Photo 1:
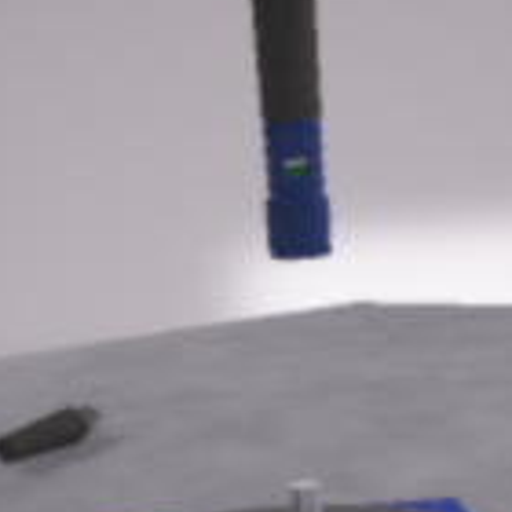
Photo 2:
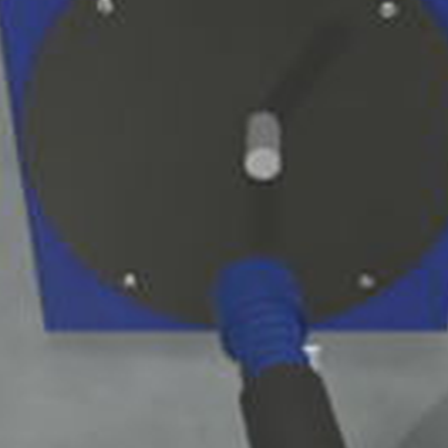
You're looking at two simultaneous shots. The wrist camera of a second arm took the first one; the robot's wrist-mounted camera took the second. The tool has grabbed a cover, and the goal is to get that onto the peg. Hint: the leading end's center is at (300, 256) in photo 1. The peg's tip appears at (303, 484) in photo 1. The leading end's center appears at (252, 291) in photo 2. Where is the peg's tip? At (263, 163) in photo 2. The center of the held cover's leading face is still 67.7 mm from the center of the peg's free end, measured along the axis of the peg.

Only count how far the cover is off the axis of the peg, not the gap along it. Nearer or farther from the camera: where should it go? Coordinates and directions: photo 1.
nearer

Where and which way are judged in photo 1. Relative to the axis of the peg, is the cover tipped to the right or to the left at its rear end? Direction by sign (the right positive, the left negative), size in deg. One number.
0

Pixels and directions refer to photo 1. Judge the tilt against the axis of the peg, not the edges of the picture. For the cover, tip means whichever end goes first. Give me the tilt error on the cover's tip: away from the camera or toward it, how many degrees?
Away from the camera, 10°

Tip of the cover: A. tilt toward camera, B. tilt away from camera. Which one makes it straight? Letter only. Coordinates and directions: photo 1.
A

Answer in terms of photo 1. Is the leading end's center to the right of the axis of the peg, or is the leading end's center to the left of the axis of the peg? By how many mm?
Right, 4.3 mm

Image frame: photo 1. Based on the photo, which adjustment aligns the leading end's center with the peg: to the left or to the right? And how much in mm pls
Left, 4.3 mm
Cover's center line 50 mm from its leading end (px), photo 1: (287, 58)
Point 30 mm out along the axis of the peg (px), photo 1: (296, 388)
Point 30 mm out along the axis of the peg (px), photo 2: (263, 219)
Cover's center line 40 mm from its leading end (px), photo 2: (287, 412)
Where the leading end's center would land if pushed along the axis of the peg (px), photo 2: (254, 149)
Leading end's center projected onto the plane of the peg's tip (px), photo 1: (317, 481)

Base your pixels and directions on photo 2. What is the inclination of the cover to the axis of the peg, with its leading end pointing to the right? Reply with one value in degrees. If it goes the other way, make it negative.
-10

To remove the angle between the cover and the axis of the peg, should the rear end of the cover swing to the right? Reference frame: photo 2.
No
